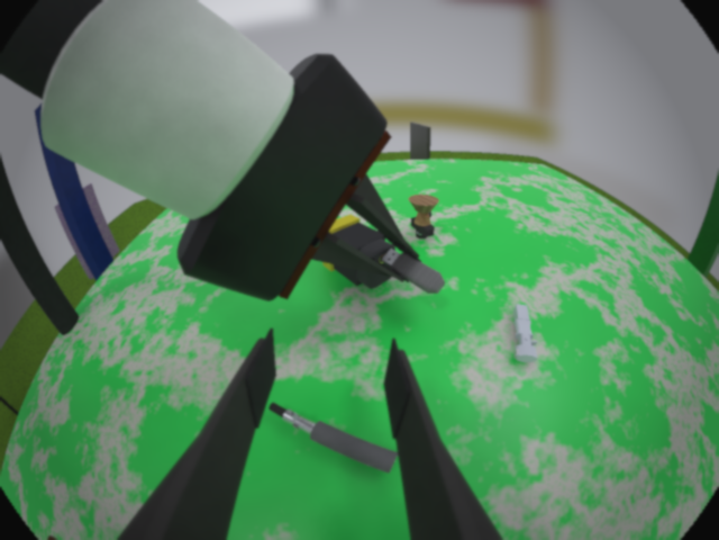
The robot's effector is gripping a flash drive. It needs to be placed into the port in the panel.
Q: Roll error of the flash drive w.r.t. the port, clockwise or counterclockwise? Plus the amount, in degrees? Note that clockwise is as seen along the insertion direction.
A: Unclear from this view: somewhere between 17.0° counterclockwise and 47.0° counterclockwise. I'd look again from closer, or from another side.

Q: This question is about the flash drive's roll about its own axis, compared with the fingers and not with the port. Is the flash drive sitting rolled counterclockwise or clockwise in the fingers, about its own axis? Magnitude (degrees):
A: Hard to tell from this view: probably between 36.0° clockwise and 6.0° clockwise. A closer look or another angle would help.

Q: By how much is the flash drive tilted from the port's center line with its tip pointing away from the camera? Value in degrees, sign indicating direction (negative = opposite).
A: -0.8

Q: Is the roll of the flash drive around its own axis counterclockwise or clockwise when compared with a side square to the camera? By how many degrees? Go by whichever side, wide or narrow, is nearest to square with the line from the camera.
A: Hard to tell from this view: somewhere between 23.0° clockwise and 7.0° counterclockwise. A closer look or another angle would help.
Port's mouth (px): (386, 257)
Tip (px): (387, 255)
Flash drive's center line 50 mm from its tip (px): (437, 285)
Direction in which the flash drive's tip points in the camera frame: [-0.64, -0.44, 0.63]
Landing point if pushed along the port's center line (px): (386, 254)
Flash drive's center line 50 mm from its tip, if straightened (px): (437, 284)
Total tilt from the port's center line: 1.1°
